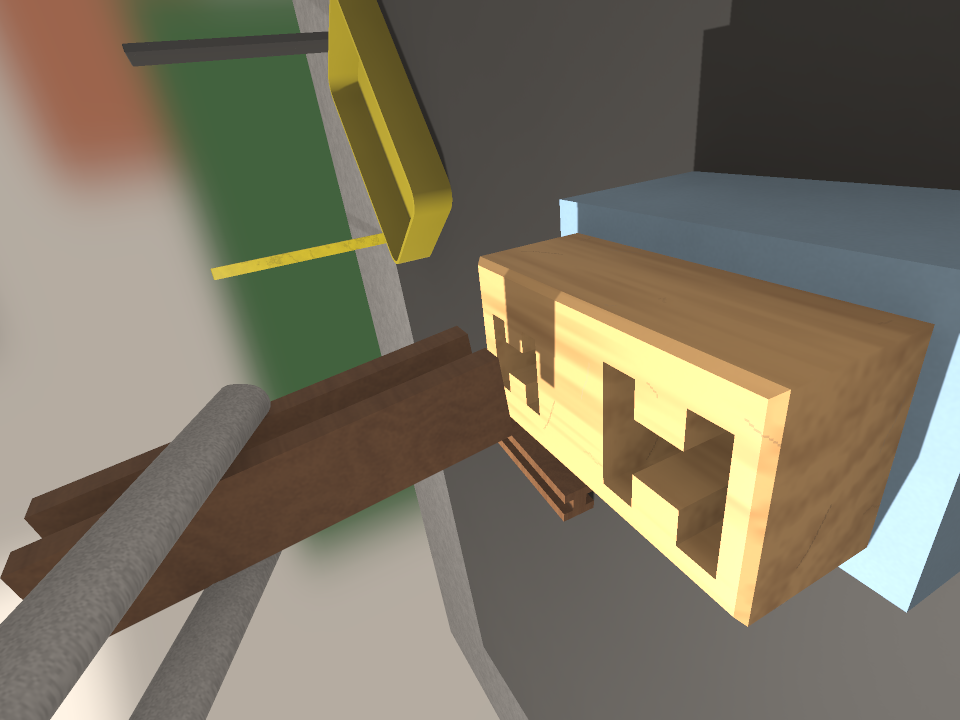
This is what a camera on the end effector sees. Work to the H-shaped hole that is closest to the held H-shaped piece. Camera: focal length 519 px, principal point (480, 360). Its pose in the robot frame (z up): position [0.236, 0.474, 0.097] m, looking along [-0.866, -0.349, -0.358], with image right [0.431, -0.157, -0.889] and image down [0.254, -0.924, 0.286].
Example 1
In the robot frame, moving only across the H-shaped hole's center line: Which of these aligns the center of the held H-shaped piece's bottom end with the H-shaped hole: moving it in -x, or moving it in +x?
-x
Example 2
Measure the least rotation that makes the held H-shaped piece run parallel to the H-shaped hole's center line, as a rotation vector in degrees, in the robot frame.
[-6, 1, 0]
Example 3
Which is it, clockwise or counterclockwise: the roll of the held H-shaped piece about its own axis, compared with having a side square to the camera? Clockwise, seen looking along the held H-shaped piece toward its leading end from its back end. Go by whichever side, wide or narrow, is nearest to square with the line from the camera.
clockwise
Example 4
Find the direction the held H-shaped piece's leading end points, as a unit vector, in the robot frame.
[0.01, 0.11, -0.99]
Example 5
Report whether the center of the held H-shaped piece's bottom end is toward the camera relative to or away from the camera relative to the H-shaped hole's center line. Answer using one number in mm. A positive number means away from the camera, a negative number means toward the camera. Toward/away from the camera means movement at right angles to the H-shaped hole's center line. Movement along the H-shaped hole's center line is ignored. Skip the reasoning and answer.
-7.4
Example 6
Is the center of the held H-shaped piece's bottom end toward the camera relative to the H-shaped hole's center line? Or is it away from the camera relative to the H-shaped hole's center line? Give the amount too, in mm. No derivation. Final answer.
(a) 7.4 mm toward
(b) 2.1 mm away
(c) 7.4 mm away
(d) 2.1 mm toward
a
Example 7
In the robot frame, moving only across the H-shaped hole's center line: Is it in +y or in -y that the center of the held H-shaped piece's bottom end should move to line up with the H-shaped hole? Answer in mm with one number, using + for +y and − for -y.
-2.0
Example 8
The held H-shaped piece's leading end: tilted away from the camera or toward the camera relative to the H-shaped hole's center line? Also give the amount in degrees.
toward, 3°
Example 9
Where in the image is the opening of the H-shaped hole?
(515, 363)
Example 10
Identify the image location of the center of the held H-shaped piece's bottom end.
(484, 378)
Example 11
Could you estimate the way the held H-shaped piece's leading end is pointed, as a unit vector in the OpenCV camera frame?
[0.87, -0.38, 0.31]
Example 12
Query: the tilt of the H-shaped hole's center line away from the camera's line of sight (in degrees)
65°
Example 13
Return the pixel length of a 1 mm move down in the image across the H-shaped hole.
4.1
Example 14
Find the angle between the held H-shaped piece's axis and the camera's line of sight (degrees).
72°
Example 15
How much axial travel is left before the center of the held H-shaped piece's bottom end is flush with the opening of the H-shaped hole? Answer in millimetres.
11.6 mm
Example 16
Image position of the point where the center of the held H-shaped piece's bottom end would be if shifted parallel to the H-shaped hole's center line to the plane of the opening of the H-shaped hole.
(529, 363)
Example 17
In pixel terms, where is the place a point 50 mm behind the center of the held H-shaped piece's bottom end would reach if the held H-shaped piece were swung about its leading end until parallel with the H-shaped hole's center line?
(245, 459)
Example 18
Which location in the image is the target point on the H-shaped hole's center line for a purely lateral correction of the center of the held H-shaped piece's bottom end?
(472, 377)
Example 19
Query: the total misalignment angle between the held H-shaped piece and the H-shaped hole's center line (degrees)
6°
